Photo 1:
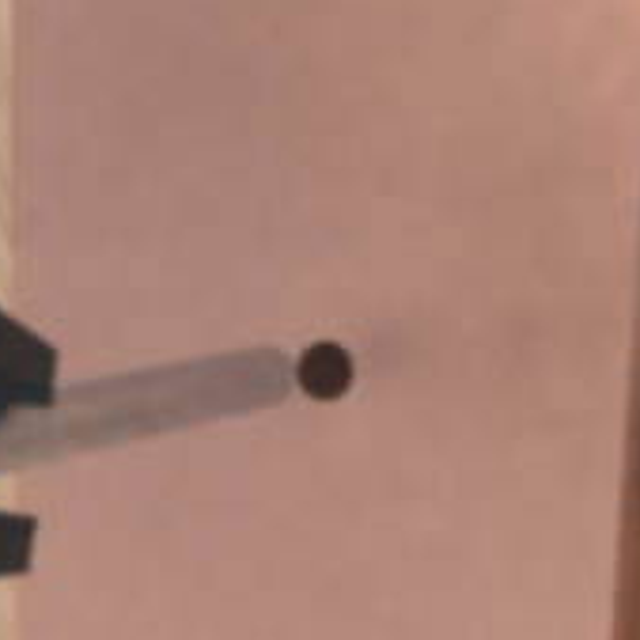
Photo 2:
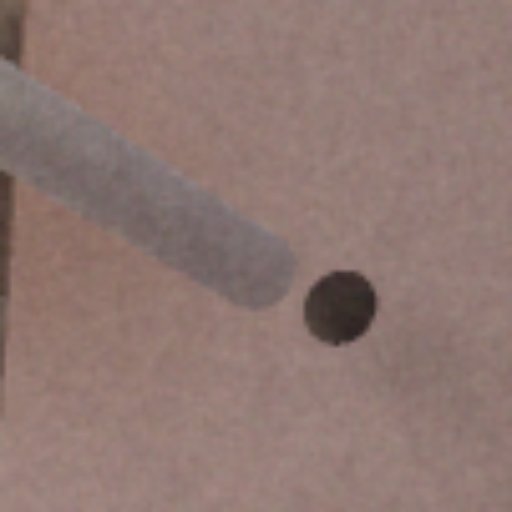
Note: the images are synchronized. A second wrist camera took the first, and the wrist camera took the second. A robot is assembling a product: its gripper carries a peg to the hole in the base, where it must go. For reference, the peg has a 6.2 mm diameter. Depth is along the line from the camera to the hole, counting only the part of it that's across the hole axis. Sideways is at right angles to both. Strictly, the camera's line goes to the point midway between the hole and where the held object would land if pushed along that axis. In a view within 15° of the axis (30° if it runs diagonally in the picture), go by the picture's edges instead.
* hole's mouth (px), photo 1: (325, 371)
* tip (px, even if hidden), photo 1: (269, 375)
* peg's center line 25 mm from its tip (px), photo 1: (157, 400)
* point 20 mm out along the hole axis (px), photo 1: (248, 389)
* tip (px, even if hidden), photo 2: (262, 274)
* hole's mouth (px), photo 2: (339, 307)
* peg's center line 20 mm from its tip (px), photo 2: (153, 207)
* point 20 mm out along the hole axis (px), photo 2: (241, 248)
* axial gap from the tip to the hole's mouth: 0.0154 m
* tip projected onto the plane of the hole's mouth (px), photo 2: (337, 318)
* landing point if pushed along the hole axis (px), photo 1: (326, 362)
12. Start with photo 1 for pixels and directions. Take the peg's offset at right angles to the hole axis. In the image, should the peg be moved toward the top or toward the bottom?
Bottom
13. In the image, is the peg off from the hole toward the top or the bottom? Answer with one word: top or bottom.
top
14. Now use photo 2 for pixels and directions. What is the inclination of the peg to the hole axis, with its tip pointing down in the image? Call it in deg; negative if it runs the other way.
0
